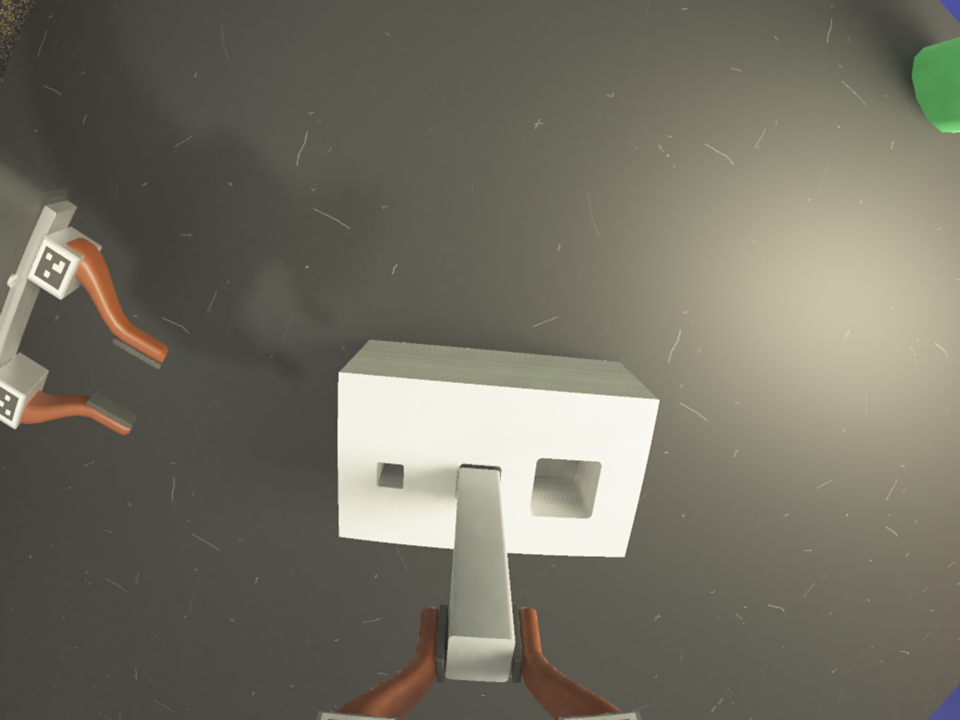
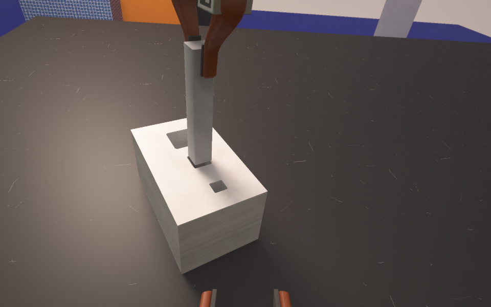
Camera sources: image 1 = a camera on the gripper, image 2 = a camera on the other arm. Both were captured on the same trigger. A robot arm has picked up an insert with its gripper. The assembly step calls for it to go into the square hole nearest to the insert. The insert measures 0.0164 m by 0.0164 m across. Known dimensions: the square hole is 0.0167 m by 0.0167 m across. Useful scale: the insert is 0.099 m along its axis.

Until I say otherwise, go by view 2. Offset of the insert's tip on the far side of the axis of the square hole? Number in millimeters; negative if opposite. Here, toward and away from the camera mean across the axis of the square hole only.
-0.1
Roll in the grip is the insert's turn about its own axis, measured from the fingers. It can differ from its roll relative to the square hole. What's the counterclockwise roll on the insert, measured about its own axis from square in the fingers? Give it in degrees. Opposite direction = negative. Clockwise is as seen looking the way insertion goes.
-5
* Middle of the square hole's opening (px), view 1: x=478, y=483
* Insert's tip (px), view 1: x=477, y=486
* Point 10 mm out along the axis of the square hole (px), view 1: x=478, y=494
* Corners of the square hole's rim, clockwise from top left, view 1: x=459, y=464, x=500, y=467, x=495, y=502, x=456, y=499
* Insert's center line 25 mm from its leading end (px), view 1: x=478, y=517
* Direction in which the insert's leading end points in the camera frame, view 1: [0.00, -0.25, 0.97]
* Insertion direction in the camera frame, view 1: [0.00, -0.25, 0.97]
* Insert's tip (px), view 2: x=199, y=157
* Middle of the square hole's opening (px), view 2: x=199, y=159
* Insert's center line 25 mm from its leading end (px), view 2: x=199, y=134
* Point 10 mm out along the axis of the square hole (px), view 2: x=199, y=151
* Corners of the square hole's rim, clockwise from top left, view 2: x=187, y=156, x=204, y=152, x=212, y=162, x=194, y=167
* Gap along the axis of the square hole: 2.9 mm
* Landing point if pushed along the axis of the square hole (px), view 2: x=199, y=159
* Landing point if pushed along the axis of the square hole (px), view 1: x=477, y=483
